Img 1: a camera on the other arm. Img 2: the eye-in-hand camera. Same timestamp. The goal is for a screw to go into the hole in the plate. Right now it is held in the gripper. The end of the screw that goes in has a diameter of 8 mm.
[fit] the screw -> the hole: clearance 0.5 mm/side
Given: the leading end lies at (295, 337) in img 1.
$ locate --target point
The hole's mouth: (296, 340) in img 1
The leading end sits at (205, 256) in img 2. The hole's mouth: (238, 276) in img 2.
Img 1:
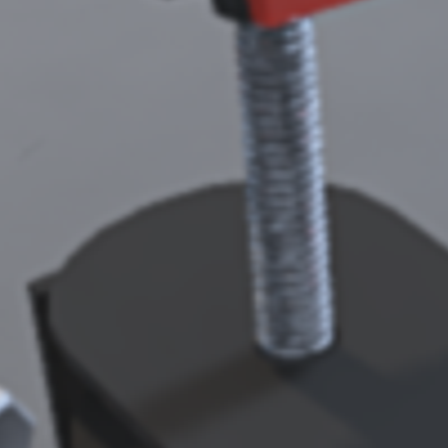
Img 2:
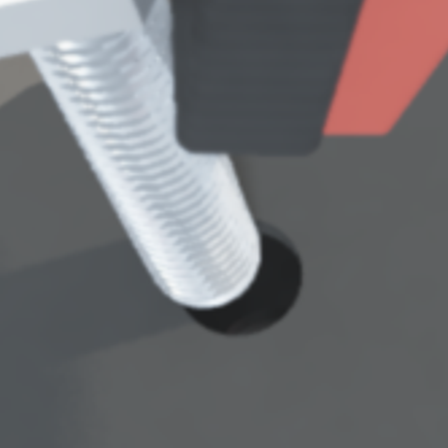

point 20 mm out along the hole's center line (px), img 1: (275, 178)
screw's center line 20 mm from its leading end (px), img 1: (283, 170)
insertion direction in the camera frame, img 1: [0.10, 0.90, 0.43]
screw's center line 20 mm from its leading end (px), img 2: (152, 141)
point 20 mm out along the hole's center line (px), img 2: (189, 148)
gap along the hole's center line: 1.9 mm
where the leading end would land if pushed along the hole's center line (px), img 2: (209, 266)
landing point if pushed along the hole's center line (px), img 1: (297, 352)
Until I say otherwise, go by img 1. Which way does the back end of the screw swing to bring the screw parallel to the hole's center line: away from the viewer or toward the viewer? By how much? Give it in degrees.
1° toward
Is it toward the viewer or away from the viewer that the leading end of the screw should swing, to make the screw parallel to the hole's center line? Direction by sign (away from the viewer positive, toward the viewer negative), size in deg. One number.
1
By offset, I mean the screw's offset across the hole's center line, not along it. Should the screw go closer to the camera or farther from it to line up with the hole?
Farther
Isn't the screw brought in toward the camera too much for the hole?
Yes
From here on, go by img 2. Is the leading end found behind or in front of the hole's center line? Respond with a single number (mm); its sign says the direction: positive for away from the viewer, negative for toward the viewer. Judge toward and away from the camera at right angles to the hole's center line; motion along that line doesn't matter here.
1.5
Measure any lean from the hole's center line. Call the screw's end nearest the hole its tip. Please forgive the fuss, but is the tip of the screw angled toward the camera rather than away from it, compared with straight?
No
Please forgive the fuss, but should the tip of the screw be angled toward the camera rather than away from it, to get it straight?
Yes
